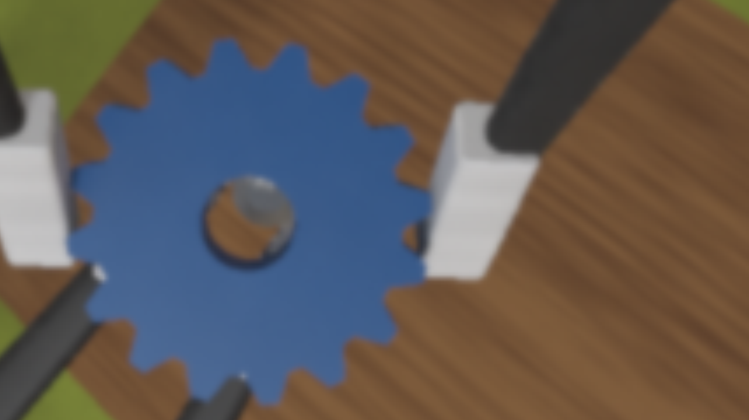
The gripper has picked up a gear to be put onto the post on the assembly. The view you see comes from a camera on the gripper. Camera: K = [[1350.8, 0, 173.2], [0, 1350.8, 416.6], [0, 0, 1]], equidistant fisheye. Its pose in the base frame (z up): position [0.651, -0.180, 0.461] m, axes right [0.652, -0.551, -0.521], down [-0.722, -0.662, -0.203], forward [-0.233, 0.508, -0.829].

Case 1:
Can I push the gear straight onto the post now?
Not yet. Shift the gear 2.0 mm to the right and 2.7 mm toward the top of the picture. Then slide it straight on.
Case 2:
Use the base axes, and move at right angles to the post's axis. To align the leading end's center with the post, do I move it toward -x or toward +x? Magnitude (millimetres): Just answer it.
+x, 3.4 mm
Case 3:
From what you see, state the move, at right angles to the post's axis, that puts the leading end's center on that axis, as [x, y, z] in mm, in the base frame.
[3.4, 0.2, 0.2]
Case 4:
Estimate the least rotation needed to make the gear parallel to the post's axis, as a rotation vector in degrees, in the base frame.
[0, 0, 0]
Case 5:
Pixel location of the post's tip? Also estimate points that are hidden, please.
(268, 191)
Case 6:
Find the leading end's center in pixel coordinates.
(250, 215)
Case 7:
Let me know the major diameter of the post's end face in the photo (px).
42 px
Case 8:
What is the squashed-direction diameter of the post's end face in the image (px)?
41 px
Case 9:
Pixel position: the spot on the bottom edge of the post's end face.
(268, 212)
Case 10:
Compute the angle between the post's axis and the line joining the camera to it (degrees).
4.0 degrees
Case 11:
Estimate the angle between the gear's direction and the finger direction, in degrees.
30.2 degrees
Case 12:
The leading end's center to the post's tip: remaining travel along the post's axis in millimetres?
Can't tell exactly when looking along the axis: about 0 to 4 mm. A side view would settle it.
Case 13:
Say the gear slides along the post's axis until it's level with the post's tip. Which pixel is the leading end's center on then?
(251, 214)
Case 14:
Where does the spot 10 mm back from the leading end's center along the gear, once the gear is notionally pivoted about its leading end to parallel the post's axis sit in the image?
(247, 222)
